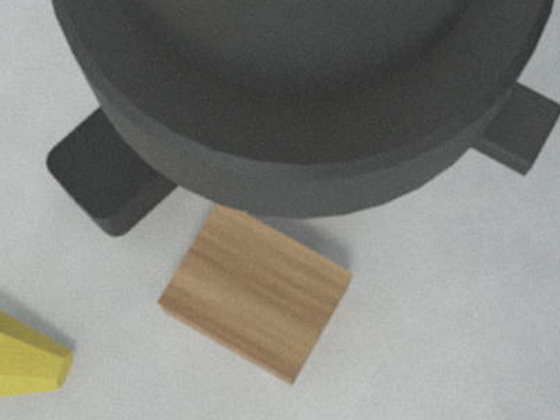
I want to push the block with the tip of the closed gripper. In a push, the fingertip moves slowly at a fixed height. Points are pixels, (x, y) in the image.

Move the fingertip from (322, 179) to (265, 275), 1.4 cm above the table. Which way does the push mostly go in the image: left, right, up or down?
down

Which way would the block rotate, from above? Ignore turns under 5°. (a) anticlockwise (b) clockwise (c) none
c
